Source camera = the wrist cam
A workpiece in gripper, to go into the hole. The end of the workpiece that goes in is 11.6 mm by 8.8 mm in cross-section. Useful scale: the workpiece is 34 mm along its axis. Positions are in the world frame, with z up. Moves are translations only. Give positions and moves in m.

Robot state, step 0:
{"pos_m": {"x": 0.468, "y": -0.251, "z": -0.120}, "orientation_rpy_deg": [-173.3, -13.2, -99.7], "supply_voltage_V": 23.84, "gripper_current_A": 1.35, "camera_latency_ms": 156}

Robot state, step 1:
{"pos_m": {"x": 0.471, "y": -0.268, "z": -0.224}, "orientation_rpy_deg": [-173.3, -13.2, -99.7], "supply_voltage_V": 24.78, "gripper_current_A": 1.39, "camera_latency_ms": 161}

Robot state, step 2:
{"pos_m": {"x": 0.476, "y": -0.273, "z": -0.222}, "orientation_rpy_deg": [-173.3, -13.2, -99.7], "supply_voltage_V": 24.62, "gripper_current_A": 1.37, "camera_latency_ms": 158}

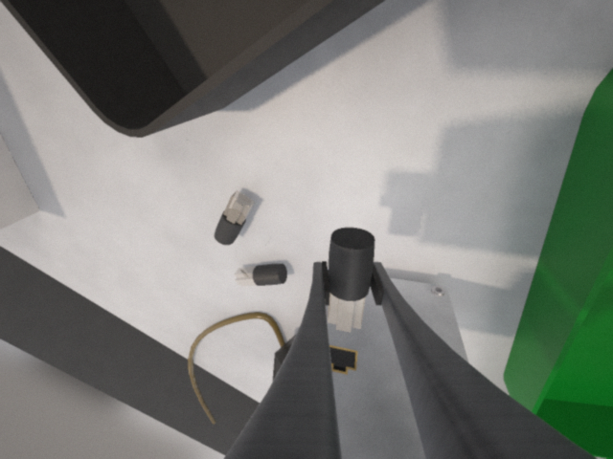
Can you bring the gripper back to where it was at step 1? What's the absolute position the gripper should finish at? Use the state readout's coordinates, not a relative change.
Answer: {"x": 0.471, "y": -0.268, "z": -0.224}
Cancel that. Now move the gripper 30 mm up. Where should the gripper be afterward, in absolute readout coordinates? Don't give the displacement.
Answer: {"x": 0.476, "y": -0.273, "z": -0.192}
